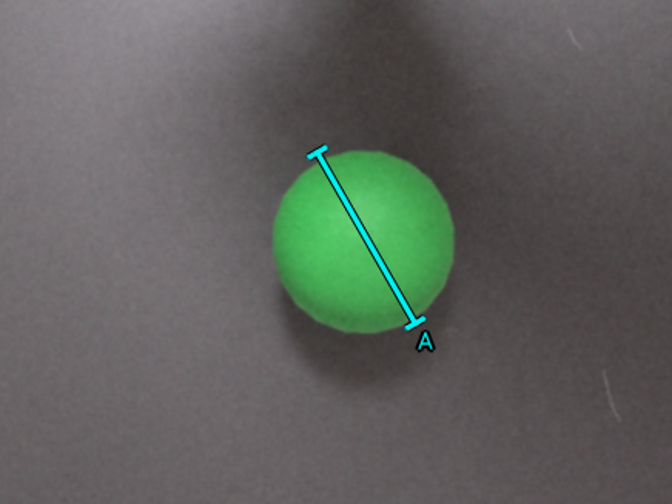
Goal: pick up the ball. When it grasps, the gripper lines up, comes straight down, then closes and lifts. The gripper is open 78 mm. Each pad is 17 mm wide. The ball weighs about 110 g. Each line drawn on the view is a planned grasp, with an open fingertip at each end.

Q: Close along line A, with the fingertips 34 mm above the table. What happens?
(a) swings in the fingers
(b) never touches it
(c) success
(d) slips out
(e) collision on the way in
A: c
